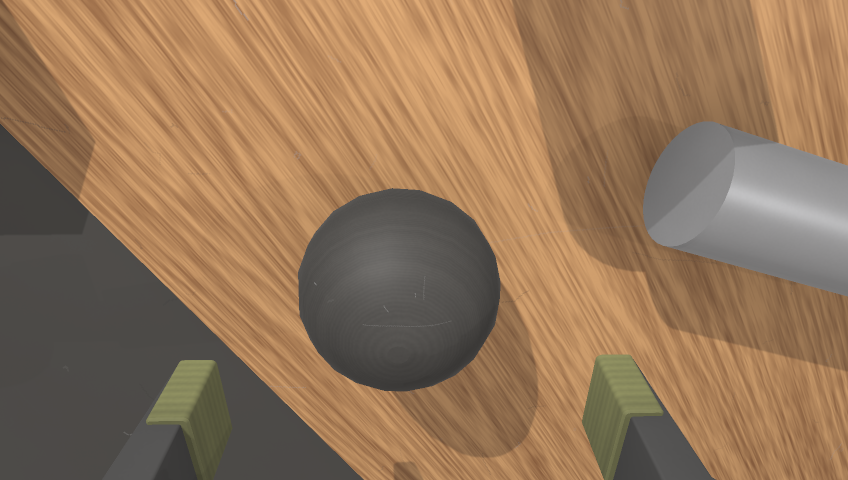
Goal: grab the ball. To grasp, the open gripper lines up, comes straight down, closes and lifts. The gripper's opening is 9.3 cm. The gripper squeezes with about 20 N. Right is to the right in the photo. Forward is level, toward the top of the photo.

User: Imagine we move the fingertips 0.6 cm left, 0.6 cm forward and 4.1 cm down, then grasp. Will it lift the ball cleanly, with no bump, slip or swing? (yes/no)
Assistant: yes

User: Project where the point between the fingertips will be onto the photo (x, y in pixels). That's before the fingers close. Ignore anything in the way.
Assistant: (389, 284)

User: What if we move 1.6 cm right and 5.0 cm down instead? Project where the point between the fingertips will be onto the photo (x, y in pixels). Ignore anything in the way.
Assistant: (455, 284)

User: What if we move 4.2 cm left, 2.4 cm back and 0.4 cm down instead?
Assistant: (260, 448)

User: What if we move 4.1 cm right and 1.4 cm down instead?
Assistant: (551, 352)

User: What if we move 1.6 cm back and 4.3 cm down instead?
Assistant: (408, 335)

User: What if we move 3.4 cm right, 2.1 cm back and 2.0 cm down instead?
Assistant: (516, 393)

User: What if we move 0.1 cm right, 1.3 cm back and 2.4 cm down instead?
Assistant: (412, 367)

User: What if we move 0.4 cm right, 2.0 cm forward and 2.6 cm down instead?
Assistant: (420, 272)

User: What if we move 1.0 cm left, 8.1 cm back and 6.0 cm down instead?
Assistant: (388, 430)
